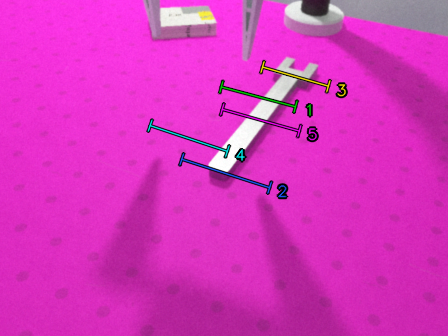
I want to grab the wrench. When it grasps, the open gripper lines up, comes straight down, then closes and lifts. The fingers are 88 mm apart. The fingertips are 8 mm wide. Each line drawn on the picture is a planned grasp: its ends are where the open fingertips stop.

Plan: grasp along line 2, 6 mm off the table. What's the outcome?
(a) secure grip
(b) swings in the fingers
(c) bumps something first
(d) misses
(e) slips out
b
